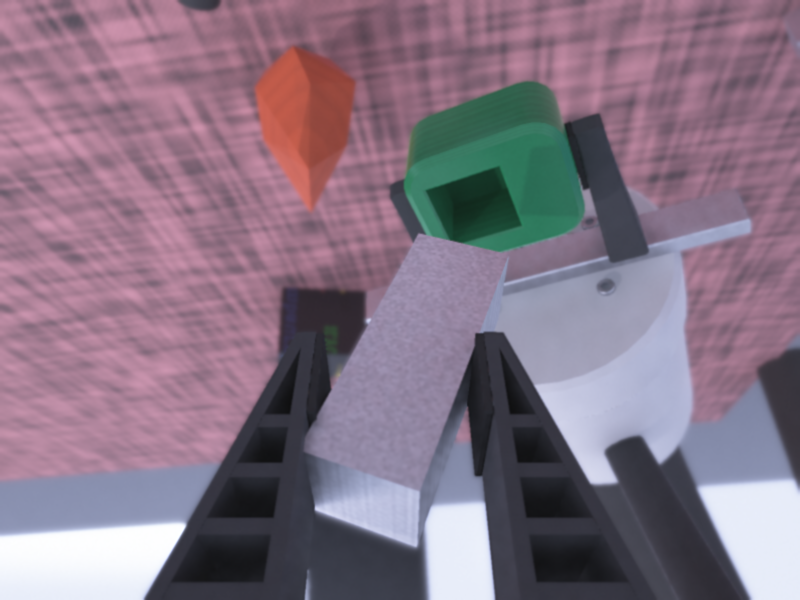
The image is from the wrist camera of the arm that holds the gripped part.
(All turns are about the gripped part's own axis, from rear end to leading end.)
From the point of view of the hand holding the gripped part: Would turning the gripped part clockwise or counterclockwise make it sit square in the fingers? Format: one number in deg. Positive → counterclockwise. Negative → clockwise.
-0.1
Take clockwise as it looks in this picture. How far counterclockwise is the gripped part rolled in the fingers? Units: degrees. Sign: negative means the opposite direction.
0.1
